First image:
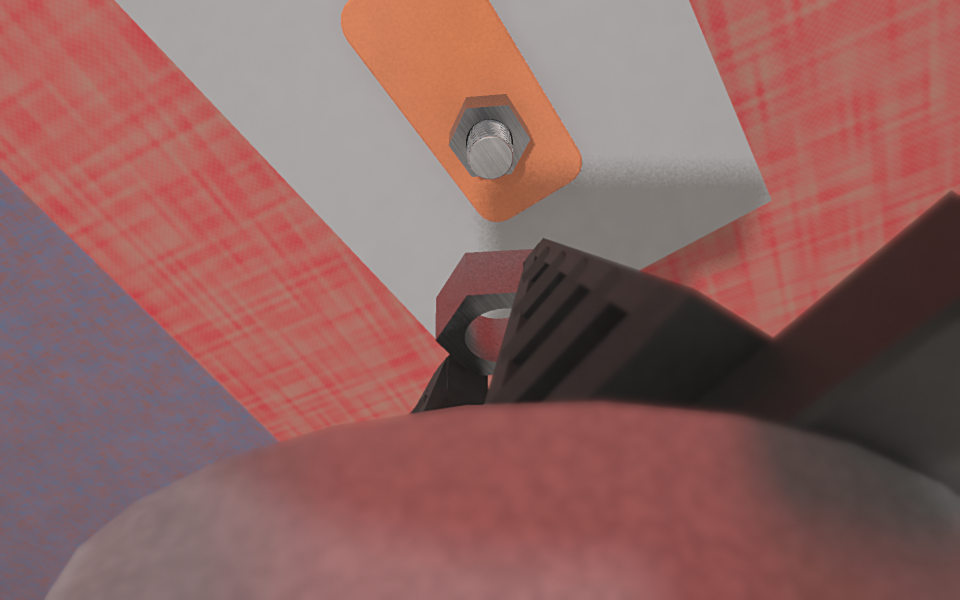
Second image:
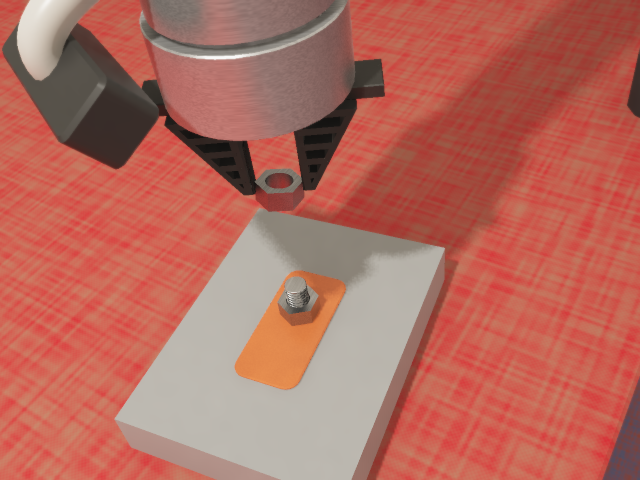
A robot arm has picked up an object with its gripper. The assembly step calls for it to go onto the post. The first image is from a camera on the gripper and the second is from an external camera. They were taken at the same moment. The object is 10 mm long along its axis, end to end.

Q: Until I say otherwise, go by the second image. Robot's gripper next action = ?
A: Swing the object's rear end 7 deg to the left and 5 deg nearer to the camera, pivoting on its leading end. Move the object 0.7 mm to the left. Then push it straight on.
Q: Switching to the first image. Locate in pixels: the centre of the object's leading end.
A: (500, 292)
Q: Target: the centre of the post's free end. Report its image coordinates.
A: (490, 158)
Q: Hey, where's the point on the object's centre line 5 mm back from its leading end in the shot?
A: (502, 313)
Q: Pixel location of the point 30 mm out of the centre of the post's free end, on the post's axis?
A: (495, 213)
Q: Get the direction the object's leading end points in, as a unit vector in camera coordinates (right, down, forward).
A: [-0.04, -0.69, 0.72]
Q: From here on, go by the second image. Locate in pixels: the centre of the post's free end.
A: (295, 284)
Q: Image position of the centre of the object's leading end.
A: (280, 199)
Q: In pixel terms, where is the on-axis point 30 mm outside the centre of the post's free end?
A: (287, 243)
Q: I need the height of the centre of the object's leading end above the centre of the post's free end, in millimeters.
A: 58.4
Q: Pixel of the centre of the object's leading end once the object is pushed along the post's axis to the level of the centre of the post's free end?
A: (296, 283)
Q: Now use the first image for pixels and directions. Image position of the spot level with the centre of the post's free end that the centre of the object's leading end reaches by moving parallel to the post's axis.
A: (489, 161)
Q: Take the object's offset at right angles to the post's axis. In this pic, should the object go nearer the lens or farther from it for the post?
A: Nearer
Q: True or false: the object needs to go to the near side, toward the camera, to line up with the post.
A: True
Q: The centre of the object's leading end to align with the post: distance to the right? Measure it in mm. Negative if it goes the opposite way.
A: +0.4
